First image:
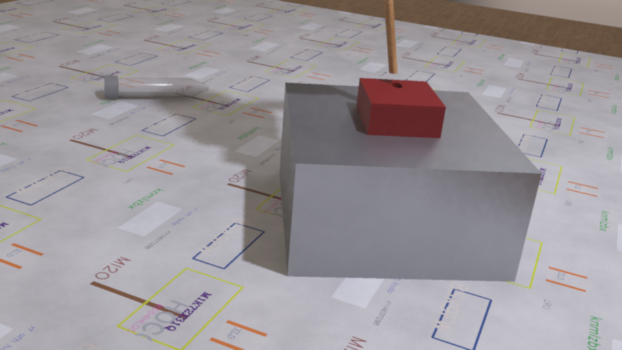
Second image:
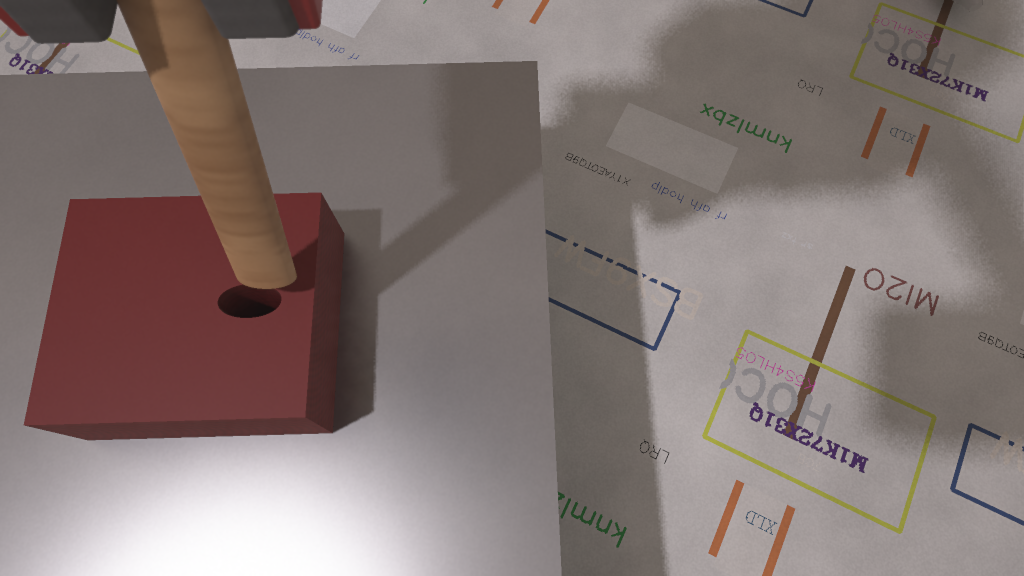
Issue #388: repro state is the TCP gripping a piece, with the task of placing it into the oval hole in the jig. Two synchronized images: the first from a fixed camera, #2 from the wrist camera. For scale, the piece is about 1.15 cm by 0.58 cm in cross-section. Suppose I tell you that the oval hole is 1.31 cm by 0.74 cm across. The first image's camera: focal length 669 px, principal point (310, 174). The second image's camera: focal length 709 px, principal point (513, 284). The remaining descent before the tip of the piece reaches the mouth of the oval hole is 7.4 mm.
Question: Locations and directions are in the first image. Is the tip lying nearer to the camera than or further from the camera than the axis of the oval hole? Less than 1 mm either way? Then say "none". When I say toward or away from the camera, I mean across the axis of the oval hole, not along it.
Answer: Further
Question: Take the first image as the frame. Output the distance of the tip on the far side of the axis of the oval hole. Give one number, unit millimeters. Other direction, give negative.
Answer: 5.0
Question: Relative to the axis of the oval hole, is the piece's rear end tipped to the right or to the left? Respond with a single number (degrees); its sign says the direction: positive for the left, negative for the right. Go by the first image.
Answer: 11
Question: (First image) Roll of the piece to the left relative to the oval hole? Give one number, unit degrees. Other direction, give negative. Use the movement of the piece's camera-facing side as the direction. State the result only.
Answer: 0
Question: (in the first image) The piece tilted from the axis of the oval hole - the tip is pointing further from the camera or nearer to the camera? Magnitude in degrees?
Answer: Nearer, 5°
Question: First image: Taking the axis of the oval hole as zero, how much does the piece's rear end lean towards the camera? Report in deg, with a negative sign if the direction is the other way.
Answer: -5
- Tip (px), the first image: (393, 72)
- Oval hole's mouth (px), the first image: (396, 85)
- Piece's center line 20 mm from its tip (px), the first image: (391, 43)
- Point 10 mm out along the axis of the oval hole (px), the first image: (398, 71)
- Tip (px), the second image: (266, 276)
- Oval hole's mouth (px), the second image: (249, 300)
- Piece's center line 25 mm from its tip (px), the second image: (239, 199)
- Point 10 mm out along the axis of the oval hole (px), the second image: (231, 284)
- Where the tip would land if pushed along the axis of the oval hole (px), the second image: (278, 288)
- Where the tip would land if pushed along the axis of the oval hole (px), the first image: (391, 82)
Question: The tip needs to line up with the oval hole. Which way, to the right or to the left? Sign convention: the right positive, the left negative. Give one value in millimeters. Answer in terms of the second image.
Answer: -5.7
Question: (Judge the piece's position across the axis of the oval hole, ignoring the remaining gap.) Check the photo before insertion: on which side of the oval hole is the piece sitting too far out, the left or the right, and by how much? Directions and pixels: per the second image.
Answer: The right, 5.7 mm
